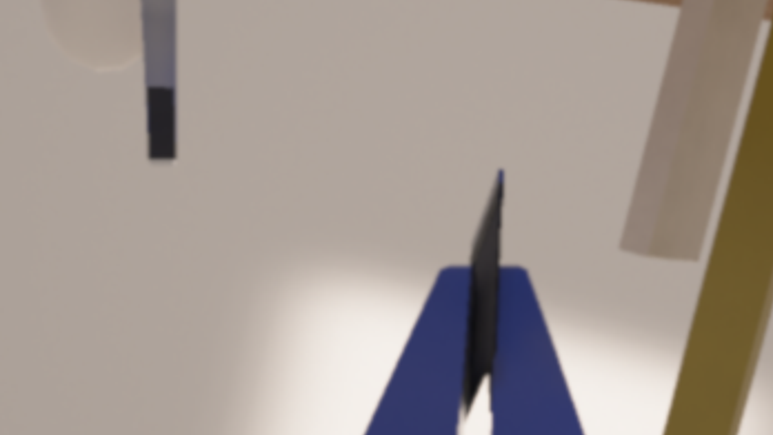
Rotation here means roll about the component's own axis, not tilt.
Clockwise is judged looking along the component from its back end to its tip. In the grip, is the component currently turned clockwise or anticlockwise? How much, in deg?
Clockwise, 18 degrees
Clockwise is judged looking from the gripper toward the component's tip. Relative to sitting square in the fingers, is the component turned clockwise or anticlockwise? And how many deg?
Clockwise, 18 degrees
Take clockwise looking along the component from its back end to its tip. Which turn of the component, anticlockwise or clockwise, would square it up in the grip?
Anticlockwise
